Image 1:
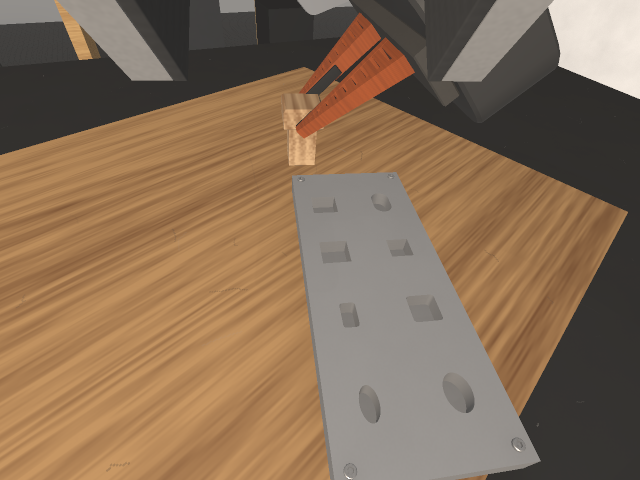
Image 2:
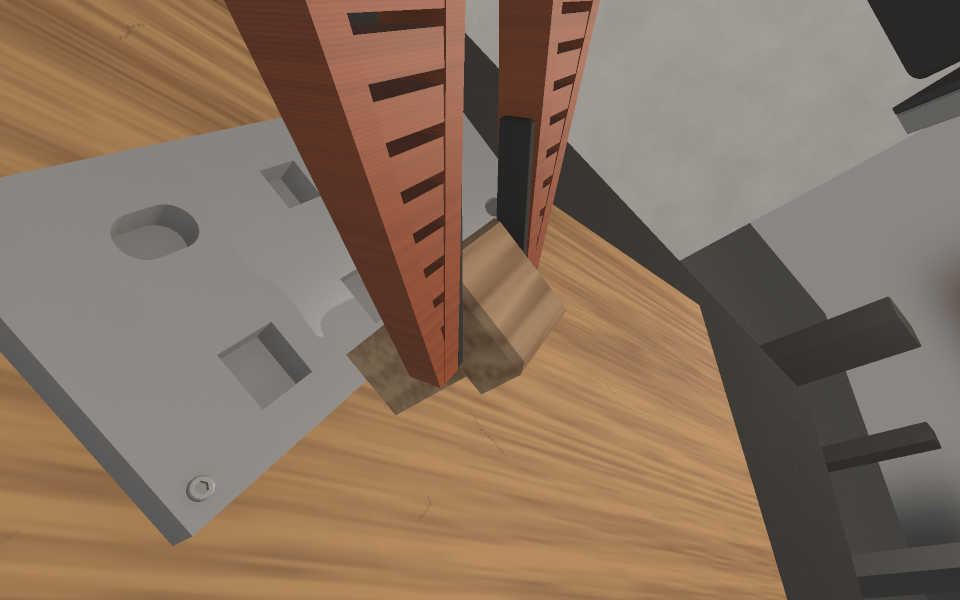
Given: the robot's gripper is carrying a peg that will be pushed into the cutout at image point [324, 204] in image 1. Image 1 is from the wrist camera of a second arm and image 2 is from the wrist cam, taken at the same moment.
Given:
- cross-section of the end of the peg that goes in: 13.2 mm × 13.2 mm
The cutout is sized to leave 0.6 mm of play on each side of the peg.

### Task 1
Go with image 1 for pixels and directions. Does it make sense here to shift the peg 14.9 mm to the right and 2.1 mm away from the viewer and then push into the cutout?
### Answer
Yes. It's already straight, so go ahead.
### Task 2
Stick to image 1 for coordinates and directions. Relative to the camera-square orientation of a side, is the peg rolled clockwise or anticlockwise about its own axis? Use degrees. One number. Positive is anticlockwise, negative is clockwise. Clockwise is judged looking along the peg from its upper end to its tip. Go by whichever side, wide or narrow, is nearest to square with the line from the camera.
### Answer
6.7
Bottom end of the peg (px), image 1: [300, 158]
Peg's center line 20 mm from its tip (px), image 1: [301, 122]
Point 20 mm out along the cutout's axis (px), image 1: [326, 177]
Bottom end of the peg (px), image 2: [392, 365]
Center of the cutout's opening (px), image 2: [267, 363]
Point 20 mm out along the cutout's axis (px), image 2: [308, 326]
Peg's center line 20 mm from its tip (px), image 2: [463, 317]
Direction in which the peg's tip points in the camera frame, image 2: [-0.65, 0.44, 0.62]
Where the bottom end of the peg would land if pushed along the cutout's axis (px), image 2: [310, 418]
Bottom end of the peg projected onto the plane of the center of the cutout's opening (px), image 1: [299, 205]
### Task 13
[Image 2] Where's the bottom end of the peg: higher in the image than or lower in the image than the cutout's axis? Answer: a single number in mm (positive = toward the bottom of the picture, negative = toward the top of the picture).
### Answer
9.2
